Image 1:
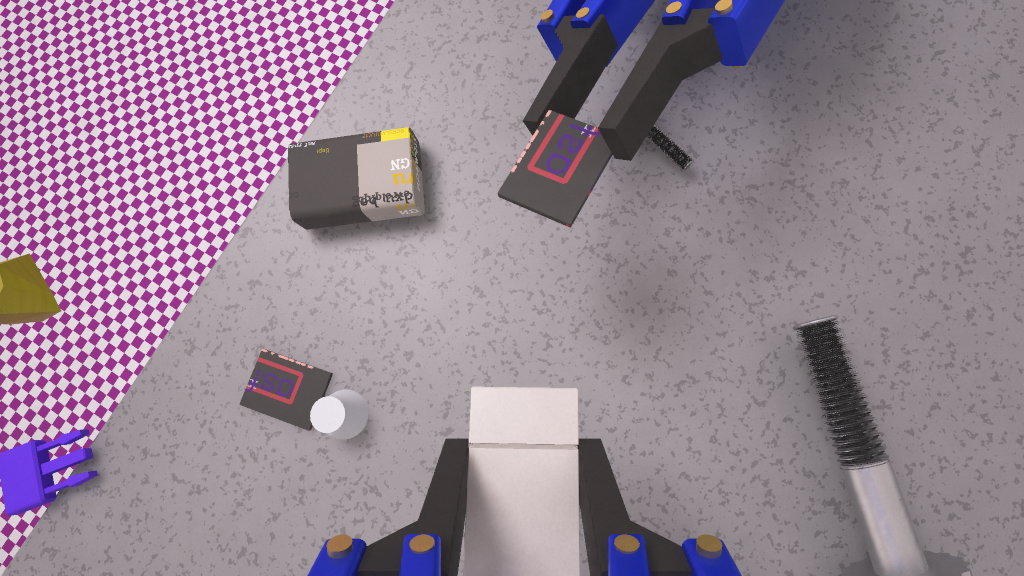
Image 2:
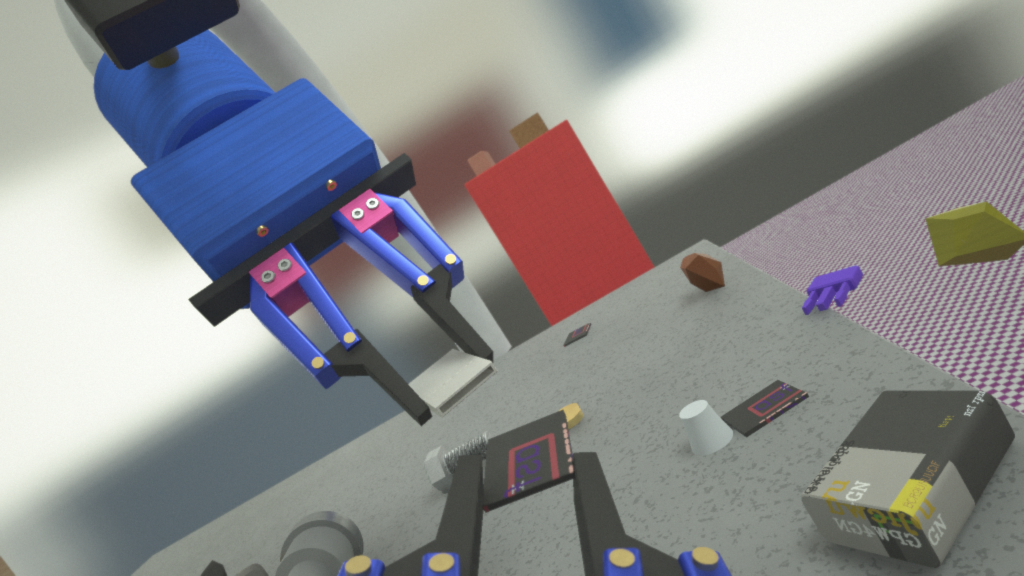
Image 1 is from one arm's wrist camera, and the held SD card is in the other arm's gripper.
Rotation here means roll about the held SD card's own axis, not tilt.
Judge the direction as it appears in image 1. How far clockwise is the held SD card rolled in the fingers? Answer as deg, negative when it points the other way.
+22
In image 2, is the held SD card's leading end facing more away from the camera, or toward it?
Away
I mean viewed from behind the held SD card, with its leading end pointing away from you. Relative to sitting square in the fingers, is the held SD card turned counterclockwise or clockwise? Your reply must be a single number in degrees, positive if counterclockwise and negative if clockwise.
+22
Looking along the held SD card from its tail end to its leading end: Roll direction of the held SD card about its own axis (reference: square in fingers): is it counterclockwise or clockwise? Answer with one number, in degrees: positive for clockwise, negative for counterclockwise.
-22
